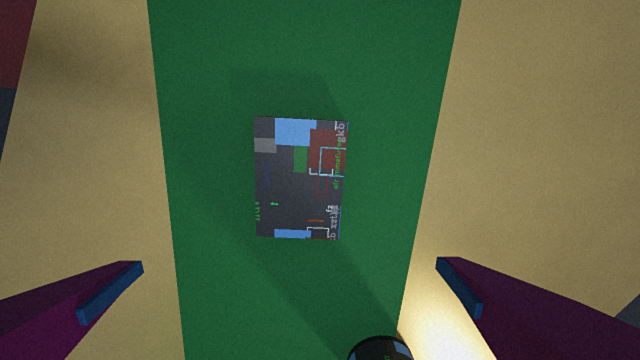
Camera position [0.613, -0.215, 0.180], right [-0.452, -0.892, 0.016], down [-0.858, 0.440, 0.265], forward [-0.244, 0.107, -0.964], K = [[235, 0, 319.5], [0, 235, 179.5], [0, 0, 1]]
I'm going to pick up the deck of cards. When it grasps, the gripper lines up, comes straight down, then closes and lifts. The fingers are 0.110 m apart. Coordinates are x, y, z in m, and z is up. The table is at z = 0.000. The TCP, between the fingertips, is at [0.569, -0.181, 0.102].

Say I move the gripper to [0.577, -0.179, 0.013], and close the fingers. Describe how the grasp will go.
It's held firmly, and lifts cleanly.
